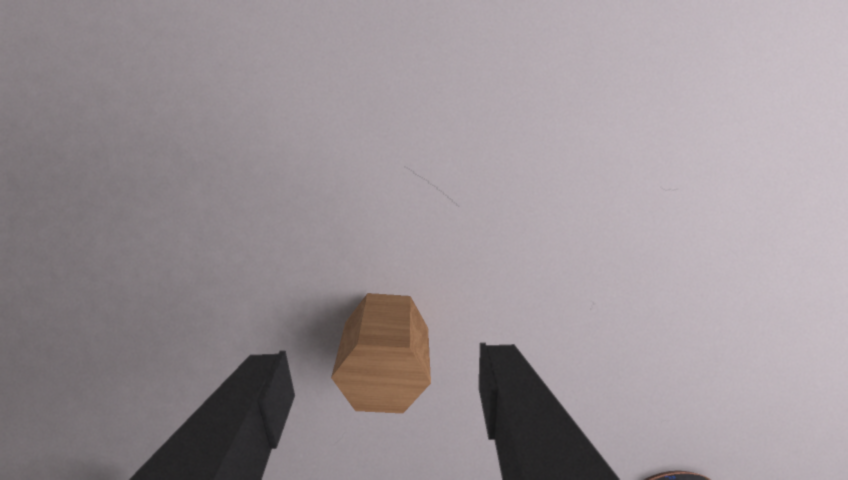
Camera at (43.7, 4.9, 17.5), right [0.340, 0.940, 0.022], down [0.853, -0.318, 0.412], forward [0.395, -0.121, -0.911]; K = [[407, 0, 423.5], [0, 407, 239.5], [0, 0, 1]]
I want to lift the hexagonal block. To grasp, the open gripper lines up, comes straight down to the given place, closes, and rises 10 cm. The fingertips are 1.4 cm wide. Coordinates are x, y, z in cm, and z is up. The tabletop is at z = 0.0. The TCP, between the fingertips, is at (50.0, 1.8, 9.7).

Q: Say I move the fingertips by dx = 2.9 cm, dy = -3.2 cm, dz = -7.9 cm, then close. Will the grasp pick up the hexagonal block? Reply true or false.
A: false

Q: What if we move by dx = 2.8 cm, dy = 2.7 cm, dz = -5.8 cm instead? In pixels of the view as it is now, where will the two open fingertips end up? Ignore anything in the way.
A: (427, 299) and (543, 294)

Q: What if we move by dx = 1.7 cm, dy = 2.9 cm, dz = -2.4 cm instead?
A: (424, 331) and (574, 325)

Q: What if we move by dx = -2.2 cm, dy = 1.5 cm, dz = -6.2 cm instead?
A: (346, 193) and (475, 188)
